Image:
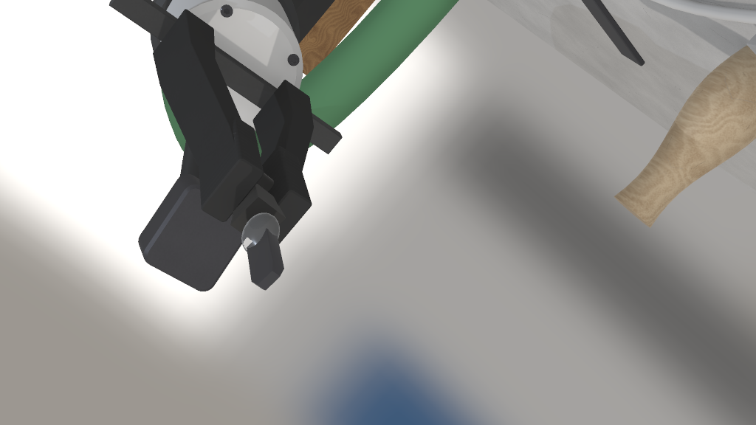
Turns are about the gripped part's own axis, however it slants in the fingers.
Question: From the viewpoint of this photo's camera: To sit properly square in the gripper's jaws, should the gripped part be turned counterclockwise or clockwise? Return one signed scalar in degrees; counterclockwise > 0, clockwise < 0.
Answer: 6
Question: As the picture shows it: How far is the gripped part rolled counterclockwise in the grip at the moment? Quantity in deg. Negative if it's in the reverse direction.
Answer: -6
